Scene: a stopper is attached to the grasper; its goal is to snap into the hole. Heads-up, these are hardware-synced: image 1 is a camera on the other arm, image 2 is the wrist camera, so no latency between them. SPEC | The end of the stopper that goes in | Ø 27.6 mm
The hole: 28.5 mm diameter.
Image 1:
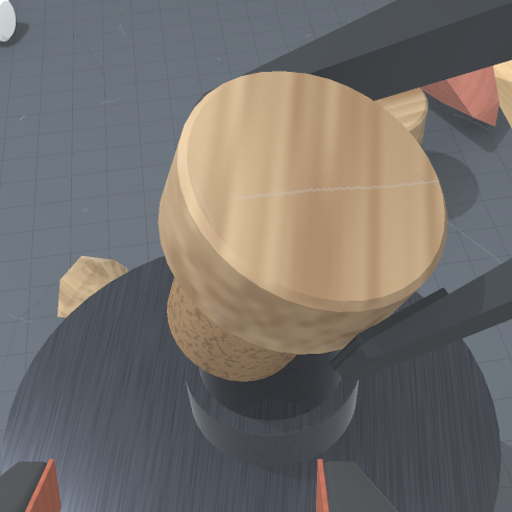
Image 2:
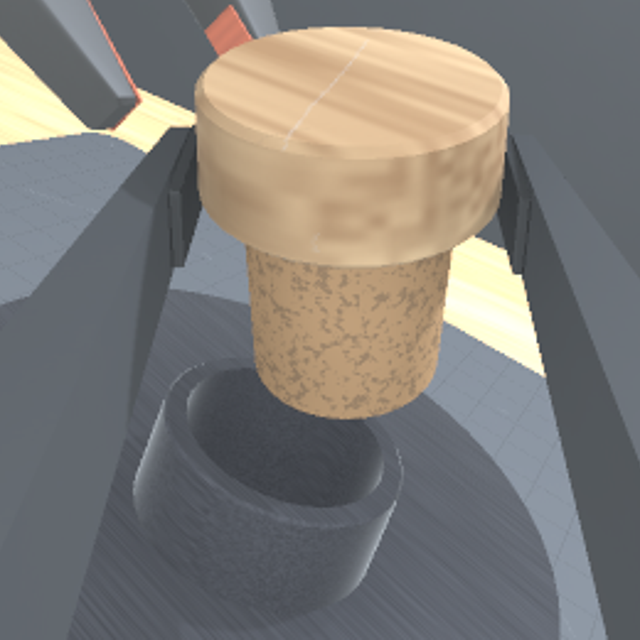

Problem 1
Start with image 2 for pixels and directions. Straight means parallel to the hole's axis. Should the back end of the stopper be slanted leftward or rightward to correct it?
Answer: It should be slanted rightward.

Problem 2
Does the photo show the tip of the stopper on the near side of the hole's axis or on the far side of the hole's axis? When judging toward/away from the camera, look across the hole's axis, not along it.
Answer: far side

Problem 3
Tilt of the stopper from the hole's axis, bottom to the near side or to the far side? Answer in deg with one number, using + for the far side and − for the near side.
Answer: 14

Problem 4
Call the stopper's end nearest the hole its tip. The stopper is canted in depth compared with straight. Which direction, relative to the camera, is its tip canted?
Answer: Away from the camera
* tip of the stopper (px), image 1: x=236, y=316
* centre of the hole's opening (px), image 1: x=271, y=356
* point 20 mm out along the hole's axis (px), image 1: x=268, y=291
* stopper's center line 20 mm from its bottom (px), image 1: x=270, y=261
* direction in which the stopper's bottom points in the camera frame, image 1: [-0.30, 0.42, 0.86]
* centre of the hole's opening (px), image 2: x=286, y=431
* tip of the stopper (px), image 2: x=346, y=352
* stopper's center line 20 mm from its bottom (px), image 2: x=349, y=230
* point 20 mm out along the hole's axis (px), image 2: x=337, y=304
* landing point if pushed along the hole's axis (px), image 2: x=318, y=422
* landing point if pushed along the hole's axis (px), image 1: x=239, y=351

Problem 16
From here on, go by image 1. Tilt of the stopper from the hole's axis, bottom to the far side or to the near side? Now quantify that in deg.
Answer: far side, 11 deg
